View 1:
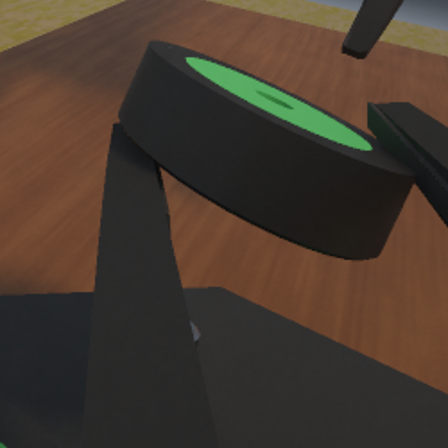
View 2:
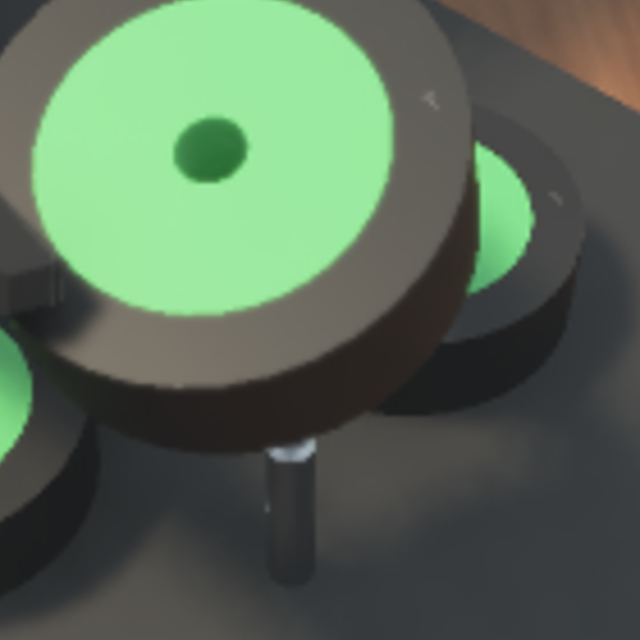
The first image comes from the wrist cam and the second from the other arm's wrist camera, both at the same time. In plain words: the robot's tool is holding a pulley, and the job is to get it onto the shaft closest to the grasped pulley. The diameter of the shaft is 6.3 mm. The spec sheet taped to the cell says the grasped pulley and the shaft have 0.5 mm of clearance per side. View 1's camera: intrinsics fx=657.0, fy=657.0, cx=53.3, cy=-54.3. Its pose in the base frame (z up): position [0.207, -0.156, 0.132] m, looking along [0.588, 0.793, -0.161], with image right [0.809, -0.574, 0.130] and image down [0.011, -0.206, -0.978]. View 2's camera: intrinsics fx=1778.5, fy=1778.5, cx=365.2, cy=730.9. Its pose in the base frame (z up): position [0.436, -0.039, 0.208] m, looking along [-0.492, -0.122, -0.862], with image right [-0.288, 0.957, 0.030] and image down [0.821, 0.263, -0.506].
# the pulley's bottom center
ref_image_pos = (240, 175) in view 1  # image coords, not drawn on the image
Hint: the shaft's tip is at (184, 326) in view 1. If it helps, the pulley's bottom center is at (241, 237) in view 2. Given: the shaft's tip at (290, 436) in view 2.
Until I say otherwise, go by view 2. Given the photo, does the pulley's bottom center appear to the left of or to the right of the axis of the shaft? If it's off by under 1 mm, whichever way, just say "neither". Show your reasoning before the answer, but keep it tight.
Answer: Bottom at (241, 237), shaft at (290, 436)
Gap along the axis ≈ 33.6 mm
Pushed straight on, it lands at (250, 445)
Its miss has a component of 40.1 px to the left
Scale that way ≈ 8.32 px/mm
Offset = 40.1 / 8.32 = 4.8 mm
Answer: left

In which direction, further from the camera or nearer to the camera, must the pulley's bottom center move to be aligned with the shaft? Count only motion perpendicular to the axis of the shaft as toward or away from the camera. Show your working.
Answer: View 2: bottom at (241, 237), shaft at (290, 436)
View 1: bottom at (240, 175), shaft at (184, 326)
Let g be the gap along the axis, d the offset away from view 2's camera, and s the offset to the right in view 2
s ≈ -4.8 mm
In view 2 it looks 20.4 mm out along the axis: 0.64 g + 0.77 d + 0.01 s = 20.4
In view 1 it looks 26.8 mm out along the axis: 0.8 g - 0.57 d + 0.18 s = 26.8
Solving: g = 33.6 mm, d = -1.4 mm
Answer: further

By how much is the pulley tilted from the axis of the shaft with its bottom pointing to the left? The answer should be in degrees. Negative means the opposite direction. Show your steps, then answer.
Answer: Bottom at (241, 237)
10 mm back along its center line: (222, 182)
If it were straight, that would be at (238, 161)
The difference has a component of 17.0 px to the left
At about 10.16 px/mm, that's 17.0 / 10.16 = 1.7 mm
Its back end leans asin(1.7 / 10) = 10° that way, so its bottom points to the right
Answer: -10

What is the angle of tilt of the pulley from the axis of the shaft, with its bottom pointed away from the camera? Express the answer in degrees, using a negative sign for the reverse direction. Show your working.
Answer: Bottom at (241, 237)
10 mm back along its center line: (222, 182)
If it were straight, that would be at (238, 161)
The difference has a component of 17.0 px nearer to the camera
At about 7.13 px/mm, that's 17.0 / 7.13 = 2.4 mm
Its back end leans asin(2.4 / 10) = 14° that way, so its bottom points further from the camera
Answer: +14
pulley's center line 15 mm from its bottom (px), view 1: (273, 101)
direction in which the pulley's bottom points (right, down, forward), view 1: [-0.40, 0.92, 0.05]
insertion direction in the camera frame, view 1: [-0.13, 0.98, 0.16]
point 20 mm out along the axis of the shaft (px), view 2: (288, 319)
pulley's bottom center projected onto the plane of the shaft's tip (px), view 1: (209, 335)
